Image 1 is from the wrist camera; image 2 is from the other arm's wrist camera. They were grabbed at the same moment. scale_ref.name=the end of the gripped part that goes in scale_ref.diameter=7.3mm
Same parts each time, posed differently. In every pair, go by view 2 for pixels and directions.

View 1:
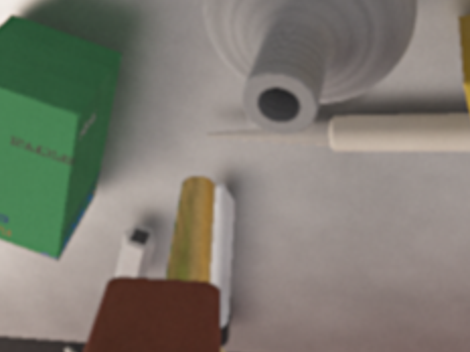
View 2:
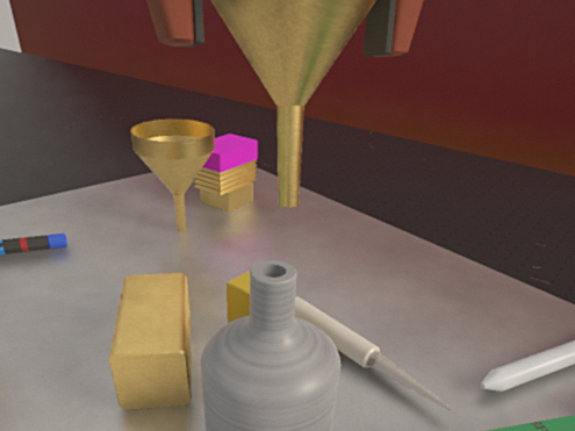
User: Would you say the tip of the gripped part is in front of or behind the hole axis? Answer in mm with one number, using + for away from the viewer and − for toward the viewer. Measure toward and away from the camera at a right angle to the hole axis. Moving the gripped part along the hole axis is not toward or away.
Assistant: -8.1

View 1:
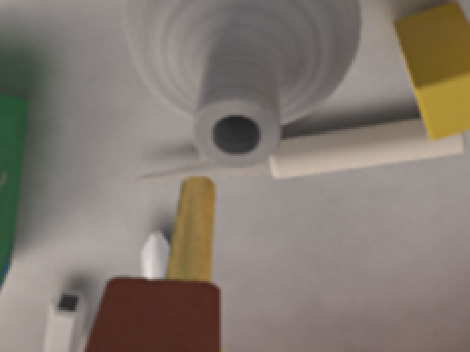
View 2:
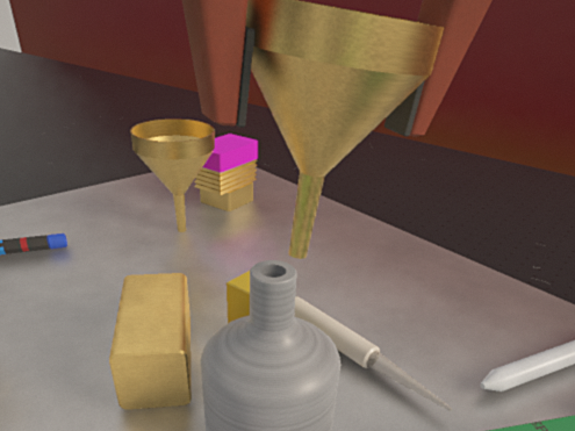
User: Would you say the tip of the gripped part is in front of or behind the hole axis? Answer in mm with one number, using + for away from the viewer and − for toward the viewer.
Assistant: -2.6

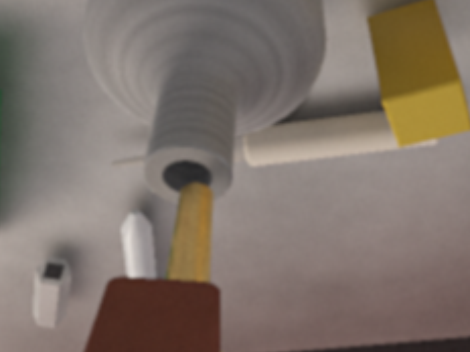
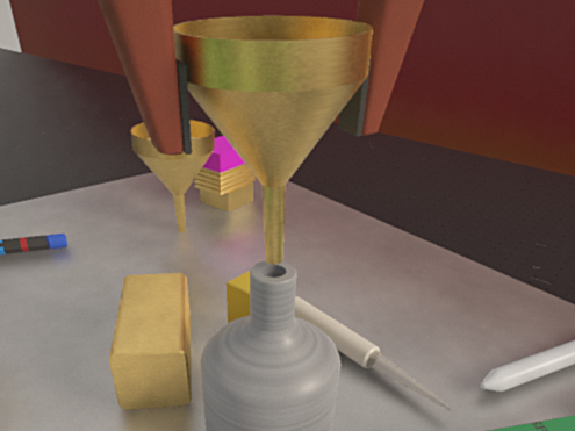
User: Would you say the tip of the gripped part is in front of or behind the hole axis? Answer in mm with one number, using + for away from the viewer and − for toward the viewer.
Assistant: 2.2

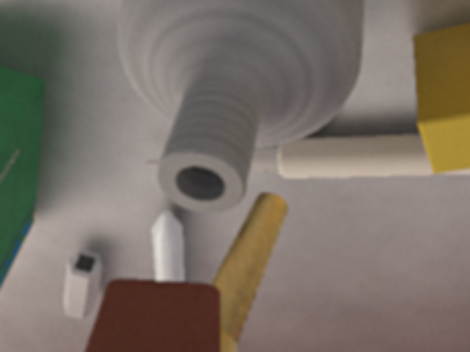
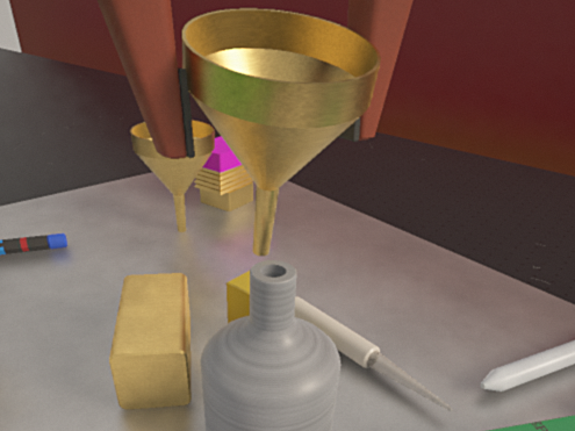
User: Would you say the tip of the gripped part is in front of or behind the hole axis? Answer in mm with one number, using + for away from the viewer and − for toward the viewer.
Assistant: 11.8
